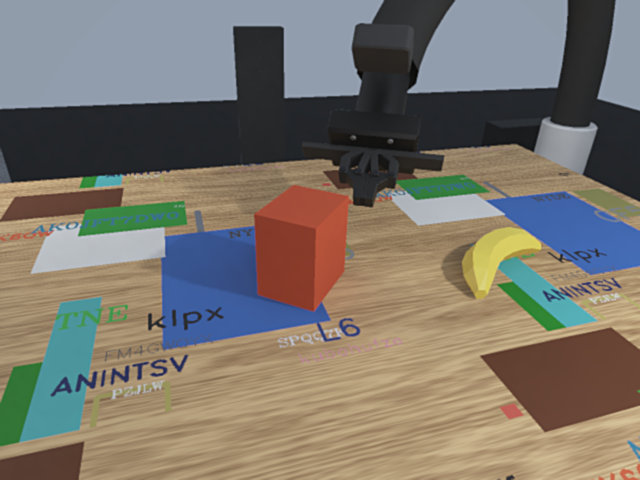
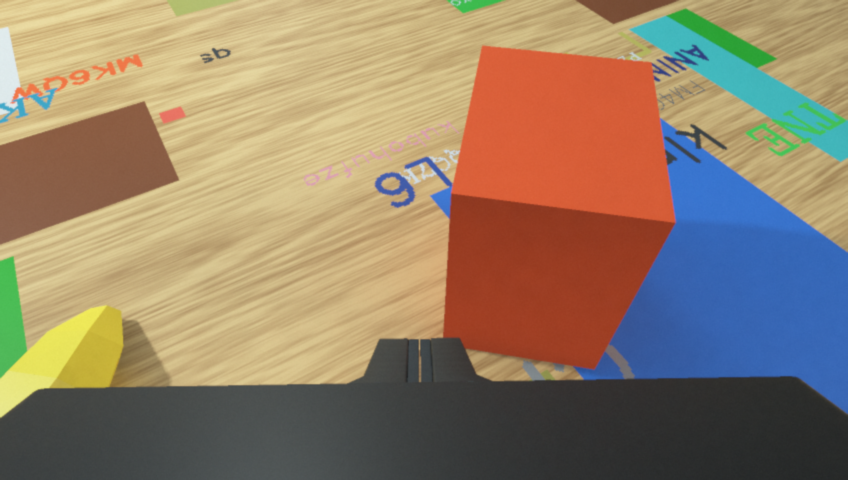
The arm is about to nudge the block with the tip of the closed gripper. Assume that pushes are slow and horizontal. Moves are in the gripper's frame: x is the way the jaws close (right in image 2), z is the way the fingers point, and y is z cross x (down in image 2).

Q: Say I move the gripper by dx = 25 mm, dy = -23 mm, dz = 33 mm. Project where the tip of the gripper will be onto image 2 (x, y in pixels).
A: (510, 229)

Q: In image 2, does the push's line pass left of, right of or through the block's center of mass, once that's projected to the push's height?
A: Through it

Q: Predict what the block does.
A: It slides along with almost no turn.
